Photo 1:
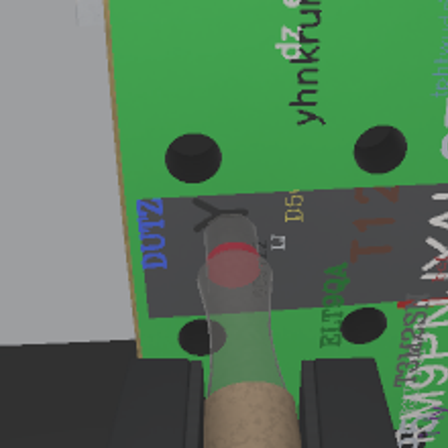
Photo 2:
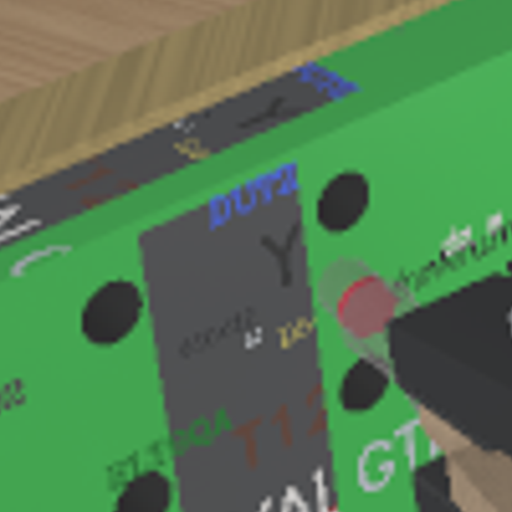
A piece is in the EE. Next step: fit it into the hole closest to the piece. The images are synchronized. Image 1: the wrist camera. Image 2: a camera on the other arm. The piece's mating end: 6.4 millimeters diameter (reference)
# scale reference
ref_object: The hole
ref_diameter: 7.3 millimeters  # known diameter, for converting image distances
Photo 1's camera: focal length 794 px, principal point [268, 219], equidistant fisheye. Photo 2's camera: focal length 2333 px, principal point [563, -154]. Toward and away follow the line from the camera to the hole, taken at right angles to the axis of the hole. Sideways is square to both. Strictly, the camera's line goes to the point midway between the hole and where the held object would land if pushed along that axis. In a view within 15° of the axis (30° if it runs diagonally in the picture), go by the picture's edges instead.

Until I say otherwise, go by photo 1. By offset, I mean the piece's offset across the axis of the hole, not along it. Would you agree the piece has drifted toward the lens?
No

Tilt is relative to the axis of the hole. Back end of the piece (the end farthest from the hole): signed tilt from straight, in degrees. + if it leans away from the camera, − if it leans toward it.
9°

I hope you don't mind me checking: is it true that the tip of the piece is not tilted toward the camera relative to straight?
No

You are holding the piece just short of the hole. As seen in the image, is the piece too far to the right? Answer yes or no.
Yes

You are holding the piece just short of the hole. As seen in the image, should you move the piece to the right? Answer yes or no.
No

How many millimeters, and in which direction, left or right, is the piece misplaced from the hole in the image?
4 mm, right

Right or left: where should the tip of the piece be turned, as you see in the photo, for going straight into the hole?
left

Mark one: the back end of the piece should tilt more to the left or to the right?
right
